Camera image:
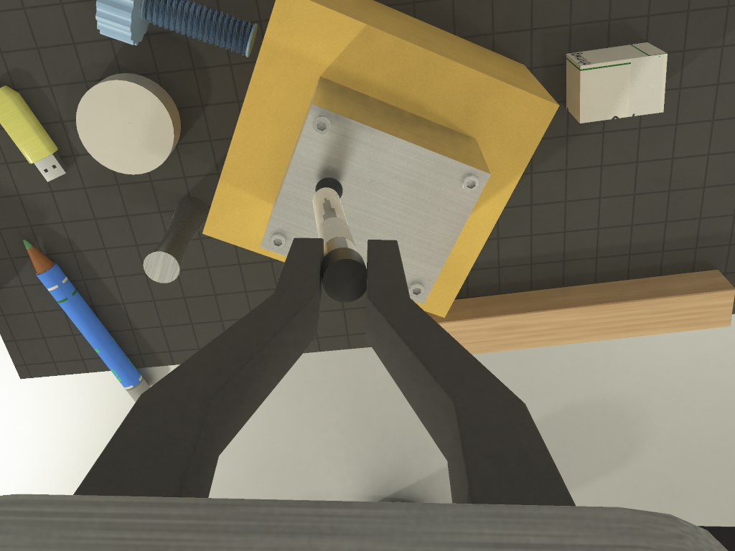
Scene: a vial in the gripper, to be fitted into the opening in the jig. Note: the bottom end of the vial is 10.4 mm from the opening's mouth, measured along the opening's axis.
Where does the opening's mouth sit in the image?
(329, 190)
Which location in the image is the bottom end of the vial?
(326, 200)
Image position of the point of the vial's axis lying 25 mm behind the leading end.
(330, 219)
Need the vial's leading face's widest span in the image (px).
24
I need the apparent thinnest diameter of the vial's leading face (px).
24
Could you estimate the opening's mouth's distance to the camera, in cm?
25.3 cm
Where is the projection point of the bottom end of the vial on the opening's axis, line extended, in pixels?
(327, 201)
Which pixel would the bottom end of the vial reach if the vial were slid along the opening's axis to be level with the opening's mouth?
(327, 188)
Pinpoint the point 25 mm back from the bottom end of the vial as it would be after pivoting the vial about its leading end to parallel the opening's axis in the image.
(321, 231)
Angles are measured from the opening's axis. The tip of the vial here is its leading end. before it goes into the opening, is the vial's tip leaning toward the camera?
no
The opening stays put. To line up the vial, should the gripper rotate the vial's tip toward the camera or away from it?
Rotate the tip 9.7° toward the camera.
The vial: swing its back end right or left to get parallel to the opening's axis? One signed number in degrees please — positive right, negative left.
-5.5
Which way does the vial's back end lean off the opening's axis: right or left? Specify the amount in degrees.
5.5° right
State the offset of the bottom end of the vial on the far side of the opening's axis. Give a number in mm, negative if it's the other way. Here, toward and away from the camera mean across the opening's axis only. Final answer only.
-0.5
